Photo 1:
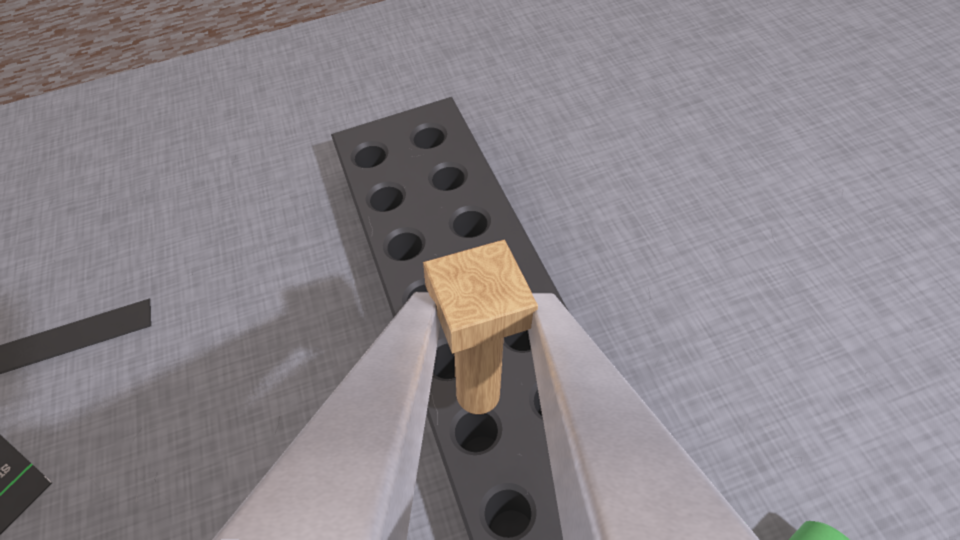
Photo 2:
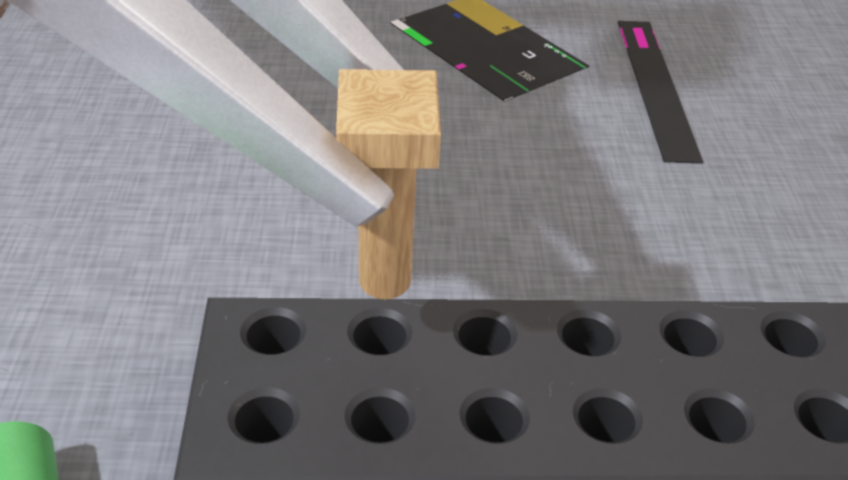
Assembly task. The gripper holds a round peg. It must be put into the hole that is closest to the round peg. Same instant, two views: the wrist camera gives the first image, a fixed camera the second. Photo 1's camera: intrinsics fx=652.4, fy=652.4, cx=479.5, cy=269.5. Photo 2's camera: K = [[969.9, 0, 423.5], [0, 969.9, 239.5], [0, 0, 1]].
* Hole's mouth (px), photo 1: x=475, y=429
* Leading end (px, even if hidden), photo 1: x=478, y=396
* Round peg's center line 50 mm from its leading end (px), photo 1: x=479, y=313
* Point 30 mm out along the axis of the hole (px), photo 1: x=467, y=393
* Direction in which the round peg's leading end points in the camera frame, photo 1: [-0.01, 0.61, 0.79]
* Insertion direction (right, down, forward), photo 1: [0.09, 0.59, 0.81]
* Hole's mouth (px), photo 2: x=379, y=331
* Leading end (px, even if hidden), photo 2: x=384, y=283
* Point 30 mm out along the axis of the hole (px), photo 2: x=381, y=255
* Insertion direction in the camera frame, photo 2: [-0.05, 0.75, 0.66]
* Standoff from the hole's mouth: 22.6 mm
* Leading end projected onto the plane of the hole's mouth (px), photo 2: x=383, y=339
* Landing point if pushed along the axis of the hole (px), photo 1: x=483, y=423
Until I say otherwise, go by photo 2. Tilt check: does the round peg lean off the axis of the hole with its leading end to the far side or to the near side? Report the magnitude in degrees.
Far side, 6°
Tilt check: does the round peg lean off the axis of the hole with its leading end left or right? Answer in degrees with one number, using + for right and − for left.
0
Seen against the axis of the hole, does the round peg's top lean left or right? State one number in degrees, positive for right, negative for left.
0
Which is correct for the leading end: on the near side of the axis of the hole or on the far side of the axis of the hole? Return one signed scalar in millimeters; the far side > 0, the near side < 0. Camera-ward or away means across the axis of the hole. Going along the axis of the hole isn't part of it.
-3.5
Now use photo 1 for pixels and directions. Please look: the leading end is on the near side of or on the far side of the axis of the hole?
Far side
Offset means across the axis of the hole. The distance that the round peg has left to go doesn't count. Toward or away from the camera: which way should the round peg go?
Toward the camera
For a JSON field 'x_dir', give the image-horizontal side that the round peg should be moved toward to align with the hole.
left
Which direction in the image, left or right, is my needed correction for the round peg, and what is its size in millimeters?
Left, 3.3 mm
